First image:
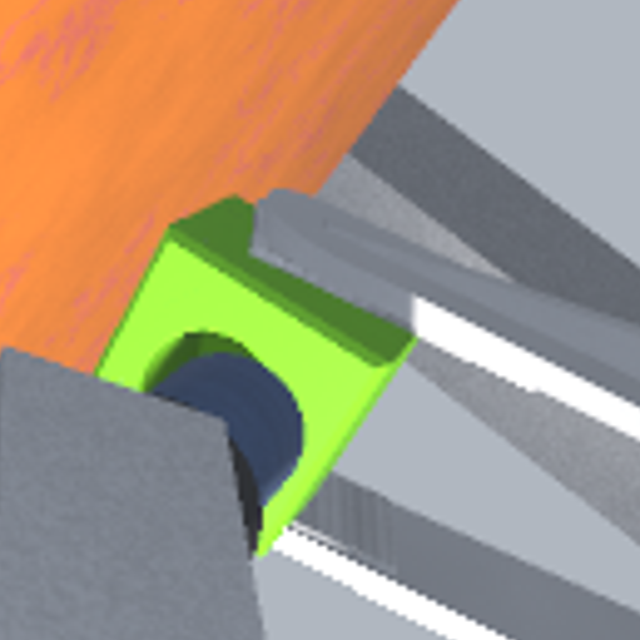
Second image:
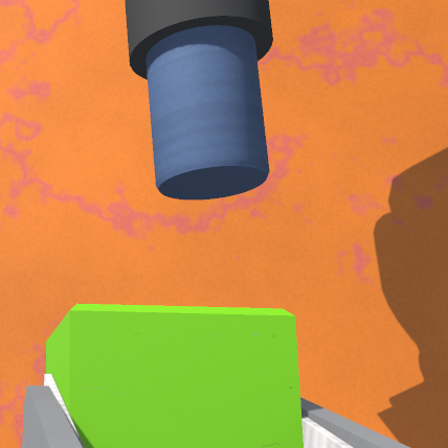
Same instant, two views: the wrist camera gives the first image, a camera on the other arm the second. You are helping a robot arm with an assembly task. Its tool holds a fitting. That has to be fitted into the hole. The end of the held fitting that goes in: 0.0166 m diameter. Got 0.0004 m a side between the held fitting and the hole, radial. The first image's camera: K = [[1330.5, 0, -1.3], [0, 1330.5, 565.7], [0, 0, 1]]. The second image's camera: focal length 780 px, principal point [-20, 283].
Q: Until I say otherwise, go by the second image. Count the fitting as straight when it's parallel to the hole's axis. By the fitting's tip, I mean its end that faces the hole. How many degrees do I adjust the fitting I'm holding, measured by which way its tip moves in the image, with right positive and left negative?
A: -2.7°

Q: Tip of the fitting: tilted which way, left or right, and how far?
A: 2.7° to the right

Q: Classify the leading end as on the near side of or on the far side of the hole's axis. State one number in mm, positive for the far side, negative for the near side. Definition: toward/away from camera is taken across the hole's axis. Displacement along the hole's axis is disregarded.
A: -4

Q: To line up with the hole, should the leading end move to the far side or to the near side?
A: far side

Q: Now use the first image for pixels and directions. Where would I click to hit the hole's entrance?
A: [205, 400]

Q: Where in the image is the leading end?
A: [231, 426]

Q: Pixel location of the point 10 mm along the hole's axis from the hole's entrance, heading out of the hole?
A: [176, 424]

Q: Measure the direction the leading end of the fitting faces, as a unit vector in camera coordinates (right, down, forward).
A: [0.48, -0.42, 0.77]

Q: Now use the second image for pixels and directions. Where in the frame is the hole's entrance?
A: [149, 323]

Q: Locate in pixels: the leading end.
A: [211, 184]

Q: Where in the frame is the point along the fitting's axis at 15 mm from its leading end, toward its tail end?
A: [203, 92]

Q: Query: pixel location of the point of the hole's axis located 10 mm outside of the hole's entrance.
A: [147, 260]

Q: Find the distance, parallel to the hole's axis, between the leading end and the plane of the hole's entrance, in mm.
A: 21 mm

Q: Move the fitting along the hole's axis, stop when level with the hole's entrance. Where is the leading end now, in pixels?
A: [217, 317]

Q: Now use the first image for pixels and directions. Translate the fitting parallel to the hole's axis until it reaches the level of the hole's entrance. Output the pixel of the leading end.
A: [287, 375]

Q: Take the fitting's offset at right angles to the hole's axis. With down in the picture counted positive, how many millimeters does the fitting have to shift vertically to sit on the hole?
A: 5 mm

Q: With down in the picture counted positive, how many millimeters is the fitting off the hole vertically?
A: -5 mm
